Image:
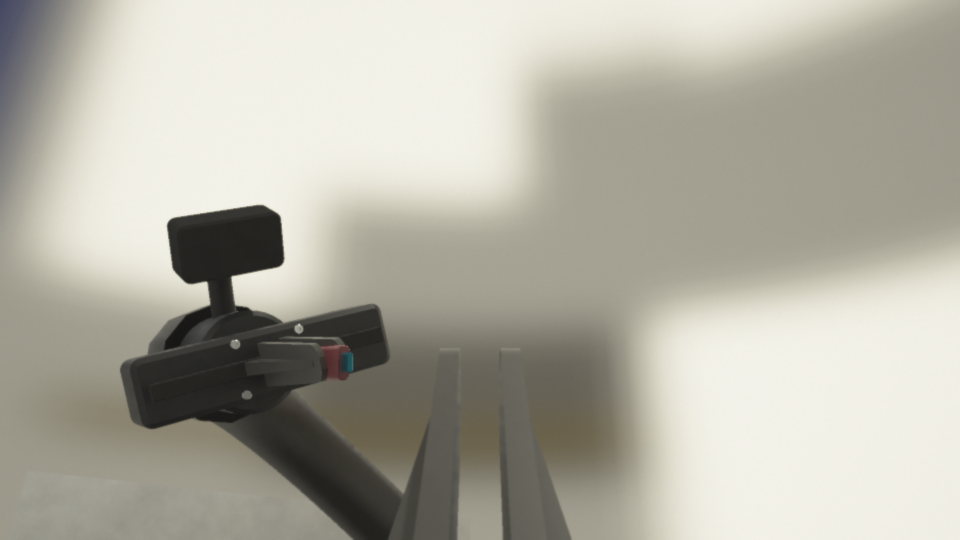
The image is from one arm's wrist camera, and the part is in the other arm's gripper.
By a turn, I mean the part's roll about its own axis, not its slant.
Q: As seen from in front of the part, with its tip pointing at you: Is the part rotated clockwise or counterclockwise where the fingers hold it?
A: Clockwise
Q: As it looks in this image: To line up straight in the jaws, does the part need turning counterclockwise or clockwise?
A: Counterclockwise
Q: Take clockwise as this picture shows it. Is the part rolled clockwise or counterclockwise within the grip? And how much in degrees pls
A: 15° clockwise
